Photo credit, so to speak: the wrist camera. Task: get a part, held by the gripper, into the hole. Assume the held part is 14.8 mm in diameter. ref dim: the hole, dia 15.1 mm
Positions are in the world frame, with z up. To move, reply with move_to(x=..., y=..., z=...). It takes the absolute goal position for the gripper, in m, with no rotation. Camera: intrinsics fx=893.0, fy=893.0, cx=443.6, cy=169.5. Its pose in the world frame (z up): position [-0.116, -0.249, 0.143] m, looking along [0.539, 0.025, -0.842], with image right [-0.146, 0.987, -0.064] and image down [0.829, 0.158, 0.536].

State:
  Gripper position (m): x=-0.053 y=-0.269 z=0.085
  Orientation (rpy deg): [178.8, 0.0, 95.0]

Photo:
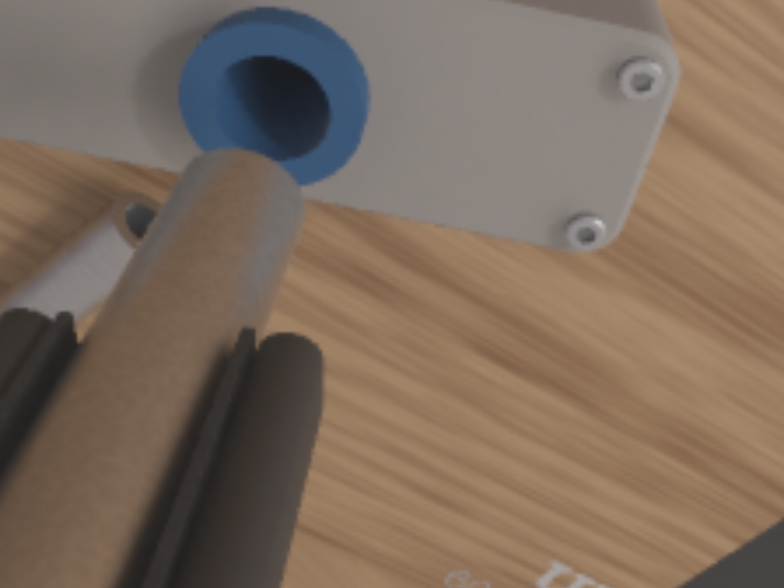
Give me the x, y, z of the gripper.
x=-0.053 y=-0.269 z=0.085

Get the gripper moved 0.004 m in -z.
move_to(x=-0.053, y=-0.269, z=0.081)

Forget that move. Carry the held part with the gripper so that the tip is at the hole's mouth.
move_to(x=-0.056, y=-0.269, z=0.069)
